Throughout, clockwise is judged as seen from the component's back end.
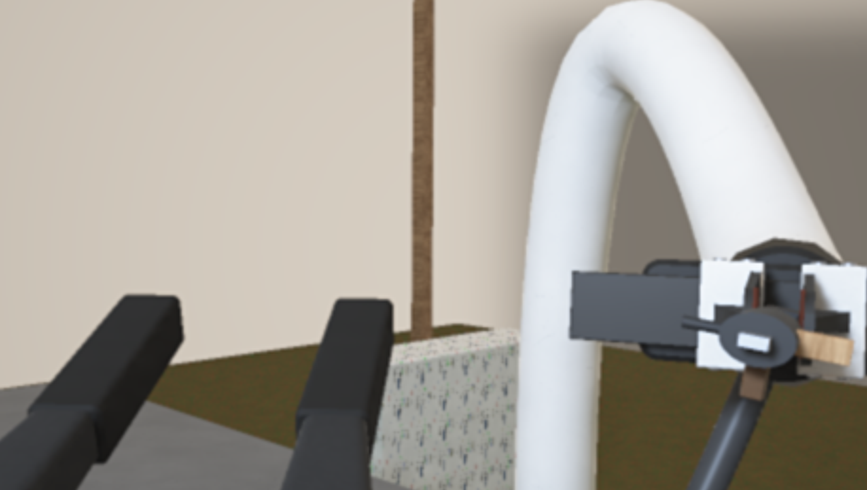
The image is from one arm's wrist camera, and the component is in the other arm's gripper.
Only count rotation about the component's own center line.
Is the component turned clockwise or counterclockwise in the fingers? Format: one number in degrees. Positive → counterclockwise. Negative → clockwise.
7.4
